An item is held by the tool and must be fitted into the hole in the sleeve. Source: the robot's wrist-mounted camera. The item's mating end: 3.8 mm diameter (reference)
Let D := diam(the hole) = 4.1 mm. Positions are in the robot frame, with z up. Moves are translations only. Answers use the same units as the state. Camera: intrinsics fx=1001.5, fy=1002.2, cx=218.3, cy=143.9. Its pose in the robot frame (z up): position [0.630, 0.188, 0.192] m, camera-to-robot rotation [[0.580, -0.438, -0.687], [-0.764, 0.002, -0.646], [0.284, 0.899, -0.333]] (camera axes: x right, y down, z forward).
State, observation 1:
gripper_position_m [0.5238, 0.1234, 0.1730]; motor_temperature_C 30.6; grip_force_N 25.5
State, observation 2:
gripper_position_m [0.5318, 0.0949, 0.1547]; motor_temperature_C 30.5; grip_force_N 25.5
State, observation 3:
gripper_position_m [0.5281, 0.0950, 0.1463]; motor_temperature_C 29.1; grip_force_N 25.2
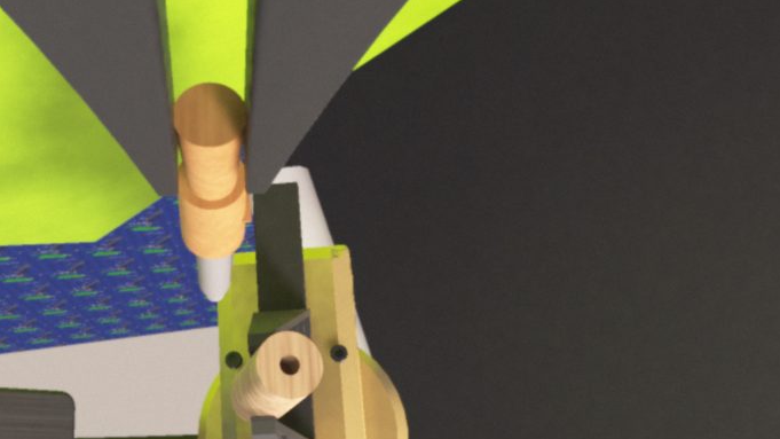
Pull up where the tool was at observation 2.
[0.5318, 0.0949, 0.1547]

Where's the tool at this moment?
[0.5281, 0.0950, 0.1463]
